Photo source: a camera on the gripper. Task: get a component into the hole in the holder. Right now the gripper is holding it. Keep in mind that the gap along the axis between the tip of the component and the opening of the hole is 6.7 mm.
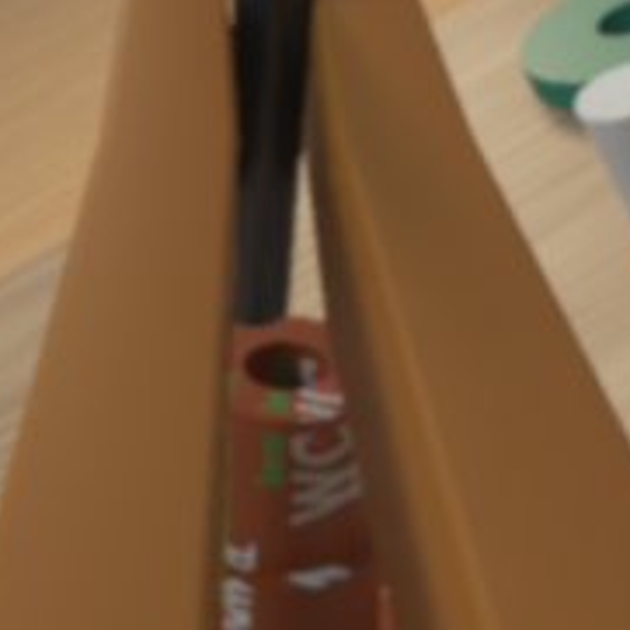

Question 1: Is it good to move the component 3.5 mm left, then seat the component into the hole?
No. That move goes the wrong way. Swing the component's back end 2 degrees left, pivoting on its tip. Shift the component 3.5 mm right. Then push it straight in.
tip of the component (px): (251, 311)
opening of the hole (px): (285, 365)
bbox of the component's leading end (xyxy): [222, 294, 281, 327]
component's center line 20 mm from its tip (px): (263, 135)
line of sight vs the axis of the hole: 55 degrees
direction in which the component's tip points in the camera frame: [-0.04, 0.92, 0.40]
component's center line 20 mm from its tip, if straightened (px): (256, 136)
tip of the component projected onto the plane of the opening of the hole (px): (250, 365)
